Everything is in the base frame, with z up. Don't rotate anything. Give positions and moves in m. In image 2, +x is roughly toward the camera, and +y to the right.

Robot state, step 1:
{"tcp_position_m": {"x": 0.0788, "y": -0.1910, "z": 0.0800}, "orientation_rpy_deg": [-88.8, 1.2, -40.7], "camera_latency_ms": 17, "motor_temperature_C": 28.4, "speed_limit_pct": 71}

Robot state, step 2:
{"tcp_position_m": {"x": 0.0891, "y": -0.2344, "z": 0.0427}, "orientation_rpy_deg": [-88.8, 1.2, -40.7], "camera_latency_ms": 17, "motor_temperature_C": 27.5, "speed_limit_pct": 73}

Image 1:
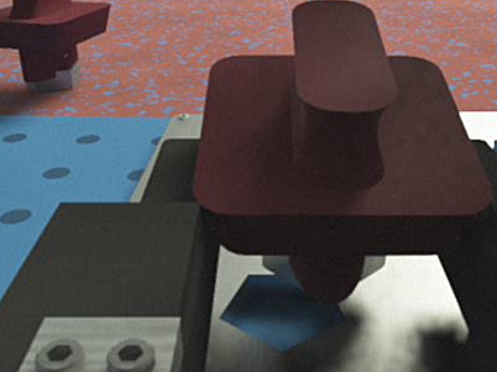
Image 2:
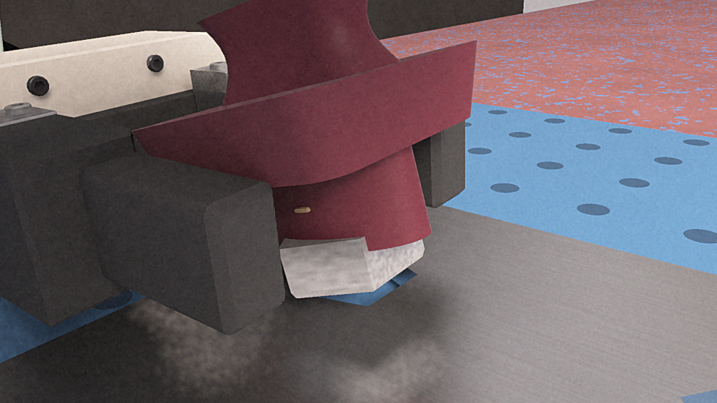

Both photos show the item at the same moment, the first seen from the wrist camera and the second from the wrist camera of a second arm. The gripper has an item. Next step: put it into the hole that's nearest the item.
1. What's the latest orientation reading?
[-88.8, 1.2, -40.7]

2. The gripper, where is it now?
{"x": 0.0891, "y": -0.2344, "z": 0.0427}
